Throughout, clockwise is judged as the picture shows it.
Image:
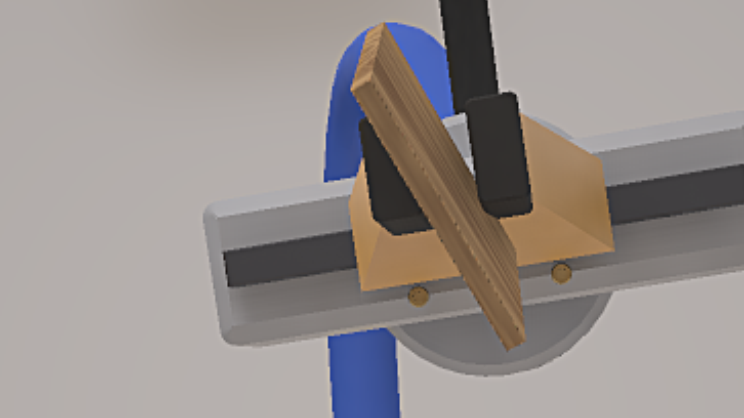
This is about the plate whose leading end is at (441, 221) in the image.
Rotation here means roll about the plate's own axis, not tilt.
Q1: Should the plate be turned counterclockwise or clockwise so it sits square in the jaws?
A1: Clockwise
